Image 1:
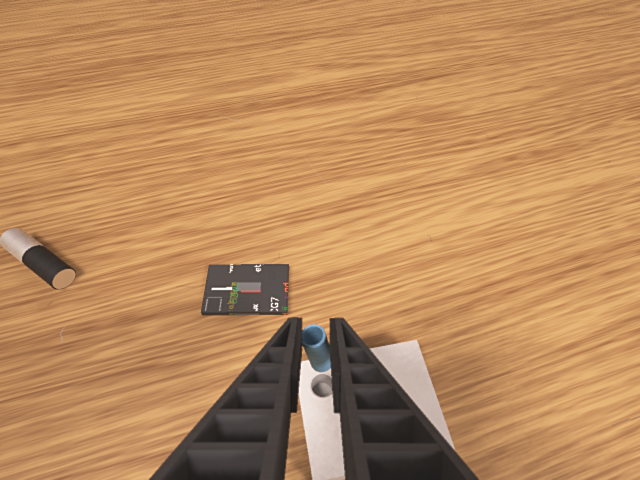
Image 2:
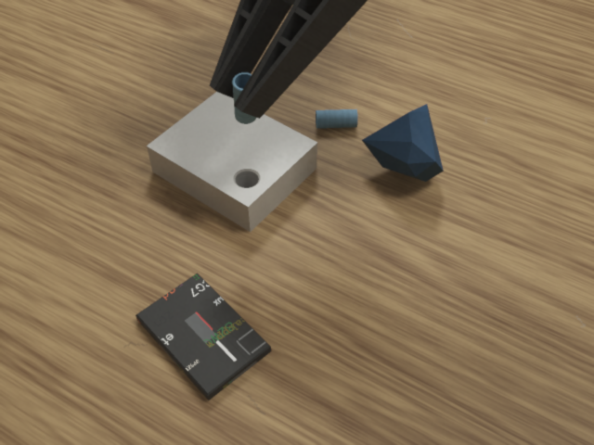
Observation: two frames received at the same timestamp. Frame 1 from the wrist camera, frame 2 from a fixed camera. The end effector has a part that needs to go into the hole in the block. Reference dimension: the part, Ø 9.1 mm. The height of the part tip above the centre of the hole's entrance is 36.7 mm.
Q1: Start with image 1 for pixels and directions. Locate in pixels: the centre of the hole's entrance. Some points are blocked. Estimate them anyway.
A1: (322, 384)

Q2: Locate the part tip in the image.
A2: (321, 361)

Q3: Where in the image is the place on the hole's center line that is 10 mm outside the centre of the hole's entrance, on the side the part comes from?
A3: (322, 378)

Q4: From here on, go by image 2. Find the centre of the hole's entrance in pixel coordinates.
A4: (246, 178)

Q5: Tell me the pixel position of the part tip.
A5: (245, 115)

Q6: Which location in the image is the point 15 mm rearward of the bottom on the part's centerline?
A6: (244, 91)

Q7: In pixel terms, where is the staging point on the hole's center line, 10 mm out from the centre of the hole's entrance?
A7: (245, 162)

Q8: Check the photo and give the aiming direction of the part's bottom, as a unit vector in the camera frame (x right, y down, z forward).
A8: [-0.04, 0.48, 0.88]

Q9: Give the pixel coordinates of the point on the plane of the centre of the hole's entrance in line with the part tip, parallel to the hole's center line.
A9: (250, 177)

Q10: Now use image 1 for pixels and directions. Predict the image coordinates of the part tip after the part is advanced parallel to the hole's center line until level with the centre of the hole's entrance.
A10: (320, 388)

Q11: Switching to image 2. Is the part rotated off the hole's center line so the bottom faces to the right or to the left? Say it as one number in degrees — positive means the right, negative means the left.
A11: -1

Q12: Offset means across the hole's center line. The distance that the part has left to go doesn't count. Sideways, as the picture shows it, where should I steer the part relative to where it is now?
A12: Further left

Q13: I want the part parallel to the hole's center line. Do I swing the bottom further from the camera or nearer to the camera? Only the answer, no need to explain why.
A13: nearer

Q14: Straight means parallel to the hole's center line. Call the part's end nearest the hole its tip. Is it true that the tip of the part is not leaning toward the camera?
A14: Yes
